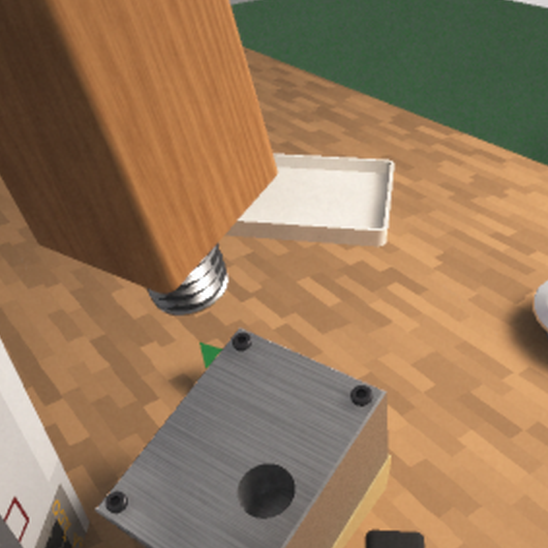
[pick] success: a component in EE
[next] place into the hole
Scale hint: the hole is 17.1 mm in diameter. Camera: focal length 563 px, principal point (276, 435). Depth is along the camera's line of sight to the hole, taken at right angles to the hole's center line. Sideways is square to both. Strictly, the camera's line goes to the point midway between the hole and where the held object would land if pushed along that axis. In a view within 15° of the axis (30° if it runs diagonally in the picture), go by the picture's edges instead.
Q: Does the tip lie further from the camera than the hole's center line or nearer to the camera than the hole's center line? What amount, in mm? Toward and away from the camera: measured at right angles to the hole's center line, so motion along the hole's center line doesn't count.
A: 14 mm further
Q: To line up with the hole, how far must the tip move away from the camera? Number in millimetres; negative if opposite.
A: -14
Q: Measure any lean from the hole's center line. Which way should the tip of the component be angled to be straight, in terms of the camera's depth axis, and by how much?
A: Away from the camera, 2°
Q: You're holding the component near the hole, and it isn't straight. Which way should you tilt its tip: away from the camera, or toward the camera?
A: away
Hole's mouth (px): (266, 490)
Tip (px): (190, 287)
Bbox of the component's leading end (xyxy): [154, 260, 226, 315]
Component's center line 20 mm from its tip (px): (153, 199)
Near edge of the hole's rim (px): (277, 515)
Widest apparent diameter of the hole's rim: 59 px
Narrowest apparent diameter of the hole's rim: 53 px
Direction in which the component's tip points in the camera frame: [0.17, 0.50, 0.85]
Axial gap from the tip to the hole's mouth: 69 mm
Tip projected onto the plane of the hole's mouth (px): (263, 446)
